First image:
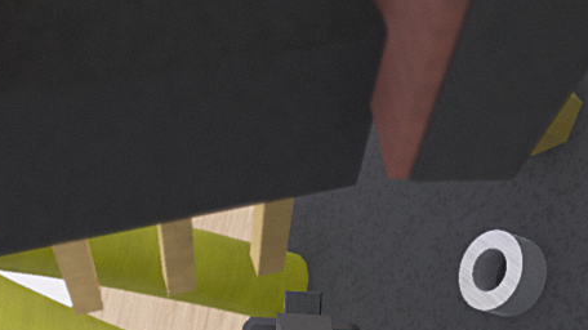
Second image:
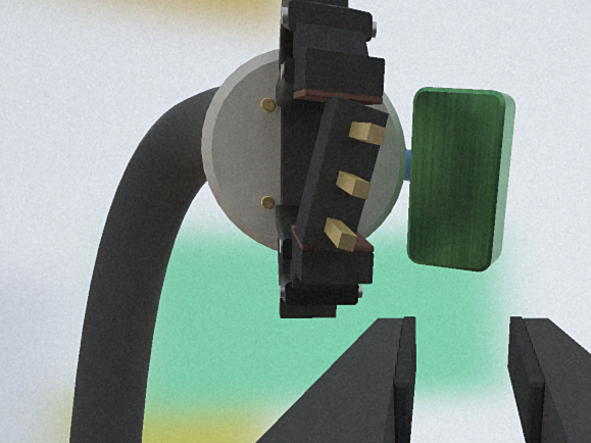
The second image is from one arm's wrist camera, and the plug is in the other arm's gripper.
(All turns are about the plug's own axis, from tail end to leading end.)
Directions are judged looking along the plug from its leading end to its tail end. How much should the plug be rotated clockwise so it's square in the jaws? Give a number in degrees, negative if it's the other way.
-12.6
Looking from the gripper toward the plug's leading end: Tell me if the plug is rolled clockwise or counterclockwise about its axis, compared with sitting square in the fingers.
Counterclockwise
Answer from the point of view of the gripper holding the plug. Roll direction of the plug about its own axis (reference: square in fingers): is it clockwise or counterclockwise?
Counterclockwise
